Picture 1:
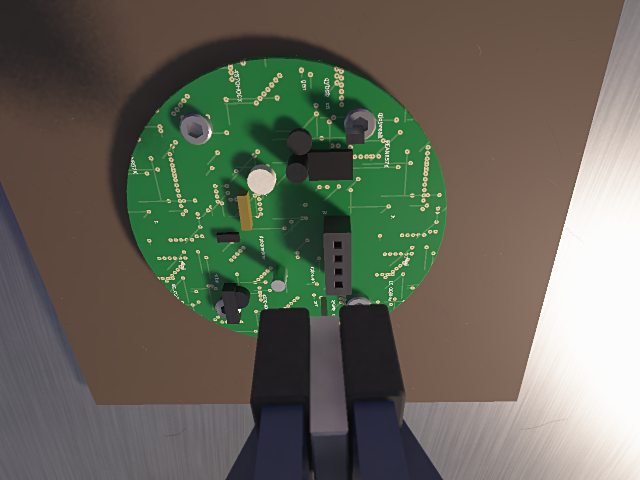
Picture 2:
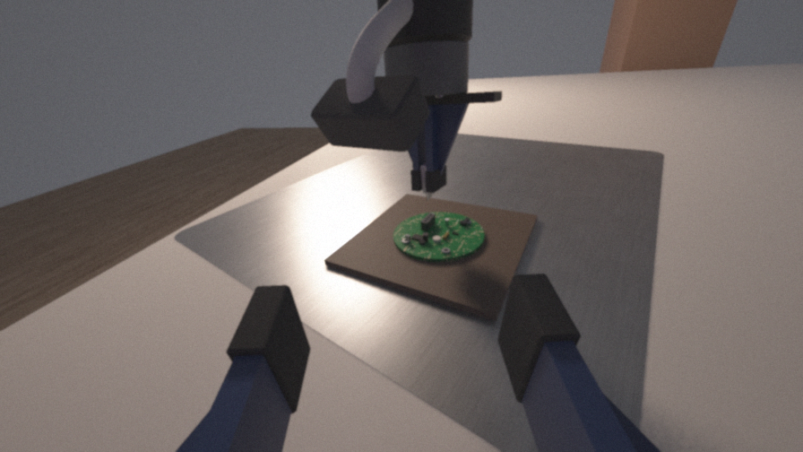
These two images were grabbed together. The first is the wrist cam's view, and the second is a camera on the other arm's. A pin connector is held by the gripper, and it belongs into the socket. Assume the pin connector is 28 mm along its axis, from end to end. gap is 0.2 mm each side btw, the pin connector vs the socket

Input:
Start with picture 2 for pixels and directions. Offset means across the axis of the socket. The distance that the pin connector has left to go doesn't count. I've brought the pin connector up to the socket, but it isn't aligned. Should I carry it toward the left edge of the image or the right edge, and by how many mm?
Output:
The left edge, 2.4 mm
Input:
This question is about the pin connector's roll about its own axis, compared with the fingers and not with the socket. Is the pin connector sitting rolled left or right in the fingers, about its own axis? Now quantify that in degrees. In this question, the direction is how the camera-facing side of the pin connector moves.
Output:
0 degrees
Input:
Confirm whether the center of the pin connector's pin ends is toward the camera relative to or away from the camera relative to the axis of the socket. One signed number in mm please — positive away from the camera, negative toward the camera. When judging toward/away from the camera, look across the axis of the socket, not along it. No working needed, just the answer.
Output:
-1.2
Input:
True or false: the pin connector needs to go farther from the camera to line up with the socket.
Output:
True
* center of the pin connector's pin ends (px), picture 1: (324, 322)
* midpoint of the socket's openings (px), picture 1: (338, 265)
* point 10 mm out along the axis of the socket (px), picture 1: (338, 293)
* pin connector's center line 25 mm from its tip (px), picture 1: (330, 447)
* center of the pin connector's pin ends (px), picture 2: (430, 198)
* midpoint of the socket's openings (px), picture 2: (428, 217)
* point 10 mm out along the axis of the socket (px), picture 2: (427, 206)
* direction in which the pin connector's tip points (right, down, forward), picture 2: [0.11, 0.88, 0.47]
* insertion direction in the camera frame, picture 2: [0.07, 0.87, 0.49]
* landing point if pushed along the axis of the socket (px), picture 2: (431, 218)
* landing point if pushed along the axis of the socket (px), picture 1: (325, 265)
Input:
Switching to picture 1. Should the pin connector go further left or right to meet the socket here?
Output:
right
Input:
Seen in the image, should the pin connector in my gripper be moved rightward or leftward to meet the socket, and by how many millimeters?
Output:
Rightward, 2.6 mm
